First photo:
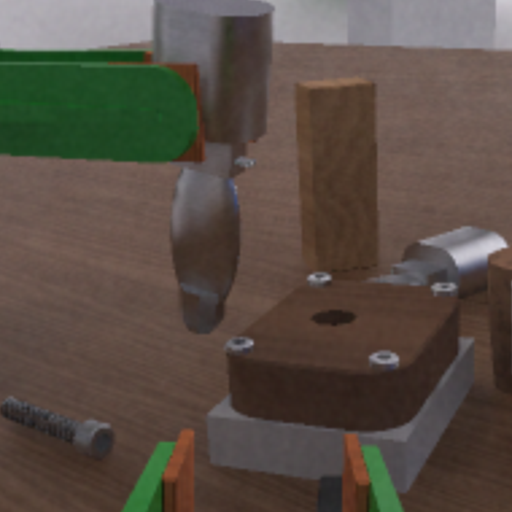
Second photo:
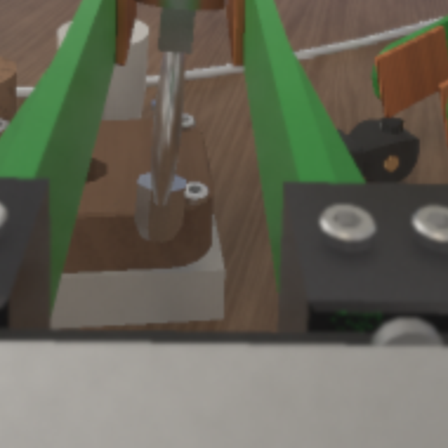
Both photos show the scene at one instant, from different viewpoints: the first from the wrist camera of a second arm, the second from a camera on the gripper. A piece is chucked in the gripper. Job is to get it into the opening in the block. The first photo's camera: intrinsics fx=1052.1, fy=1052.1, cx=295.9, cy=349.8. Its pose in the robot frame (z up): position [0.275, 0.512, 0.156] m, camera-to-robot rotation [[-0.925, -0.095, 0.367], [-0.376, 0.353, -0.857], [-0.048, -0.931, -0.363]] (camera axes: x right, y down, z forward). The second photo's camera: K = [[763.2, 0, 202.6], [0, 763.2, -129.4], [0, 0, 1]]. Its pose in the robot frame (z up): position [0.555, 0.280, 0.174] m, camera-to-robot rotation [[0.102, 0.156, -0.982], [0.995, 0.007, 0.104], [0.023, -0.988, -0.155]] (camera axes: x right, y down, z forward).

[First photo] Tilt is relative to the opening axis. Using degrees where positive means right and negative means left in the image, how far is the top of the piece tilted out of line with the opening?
6.9°

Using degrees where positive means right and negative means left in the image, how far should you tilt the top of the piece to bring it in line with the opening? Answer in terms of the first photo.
-6.9°

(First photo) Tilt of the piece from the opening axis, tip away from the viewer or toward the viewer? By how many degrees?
8.9° away

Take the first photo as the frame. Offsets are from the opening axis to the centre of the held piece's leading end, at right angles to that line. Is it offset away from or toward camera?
Toward

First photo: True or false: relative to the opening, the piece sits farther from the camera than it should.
False

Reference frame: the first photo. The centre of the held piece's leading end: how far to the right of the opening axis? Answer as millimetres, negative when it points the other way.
-34

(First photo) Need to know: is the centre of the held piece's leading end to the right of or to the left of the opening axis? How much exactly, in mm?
34 mm left
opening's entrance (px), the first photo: (334, 317)
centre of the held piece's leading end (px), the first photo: (201, 326)
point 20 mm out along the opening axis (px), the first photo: (331, 243)
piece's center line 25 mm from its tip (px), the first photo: (204, 237)
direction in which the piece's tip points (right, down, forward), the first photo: [-0.08, 0.86, 0.50]
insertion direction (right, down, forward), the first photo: [0.05, 0.93, 0.36]
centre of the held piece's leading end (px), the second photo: (157, 234)
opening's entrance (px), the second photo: (85, 170)
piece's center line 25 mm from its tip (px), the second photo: (167, 123)
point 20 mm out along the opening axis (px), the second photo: (84, 98)
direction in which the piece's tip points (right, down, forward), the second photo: [-0.09, 1.00, -0.03]
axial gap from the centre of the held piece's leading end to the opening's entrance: 1 mm
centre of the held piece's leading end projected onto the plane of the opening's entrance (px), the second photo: (157, 238)
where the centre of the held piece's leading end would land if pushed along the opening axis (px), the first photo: (201, 330)

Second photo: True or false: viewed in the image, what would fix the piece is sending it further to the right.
False

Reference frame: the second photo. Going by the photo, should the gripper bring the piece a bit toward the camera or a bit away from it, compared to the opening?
A bit away from the camera, 30 mm.

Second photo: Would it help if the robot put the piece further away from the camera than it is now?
Yes
